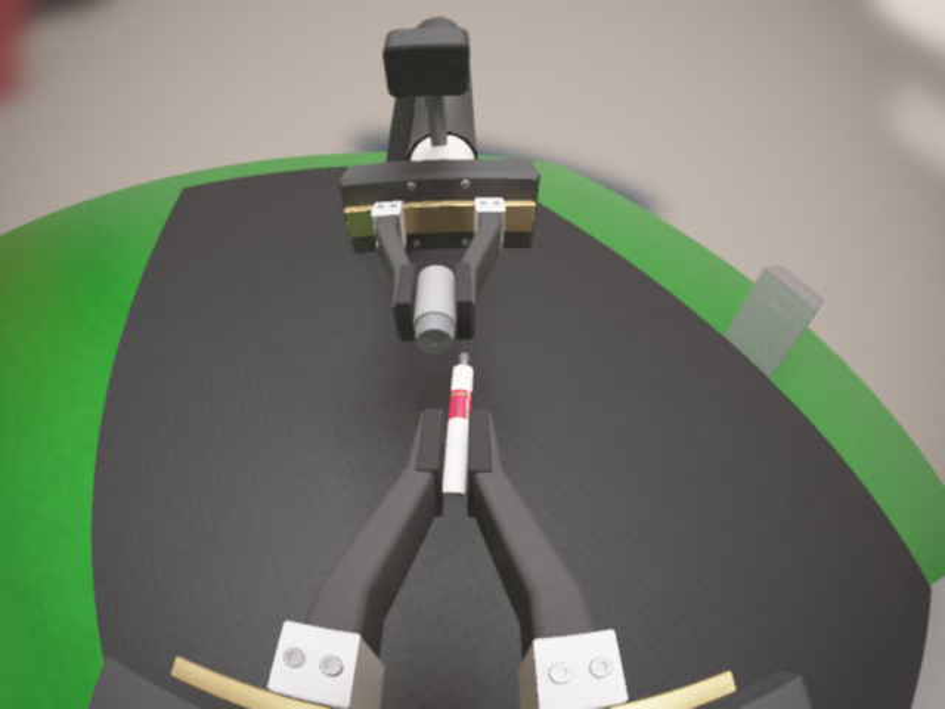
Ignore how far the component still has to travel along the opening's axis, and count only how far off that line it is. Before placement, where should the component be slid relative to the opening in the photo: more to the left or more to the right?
It should be slid more to the left.

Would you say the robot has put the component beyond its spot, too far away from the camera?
Yes

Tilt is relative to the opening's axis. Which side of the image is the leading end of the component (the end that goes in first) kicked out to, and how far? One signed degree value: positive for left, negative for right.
-5°
